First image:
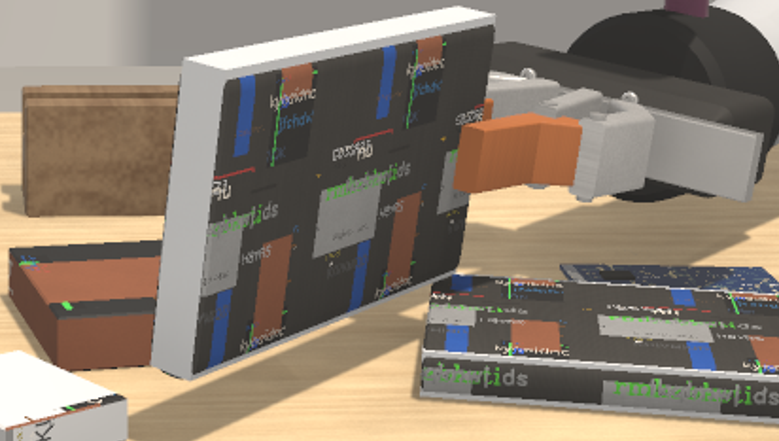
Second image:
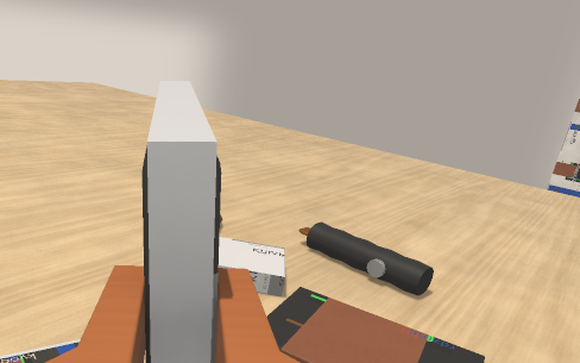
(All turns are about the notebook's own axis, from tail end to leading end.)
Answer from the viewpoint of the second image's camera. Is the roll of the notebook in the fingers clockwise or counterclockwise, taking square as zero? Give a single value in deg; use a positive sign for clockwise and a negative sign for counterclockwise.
-1.3
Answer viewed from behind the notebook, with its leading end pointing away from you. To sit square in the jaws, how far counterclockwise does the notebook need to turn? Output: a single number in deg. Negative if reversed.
-1.3
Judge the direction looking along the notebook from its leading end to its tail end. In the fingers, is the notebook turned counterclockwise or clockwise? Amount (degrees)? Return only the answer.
clockwise, 1.3°
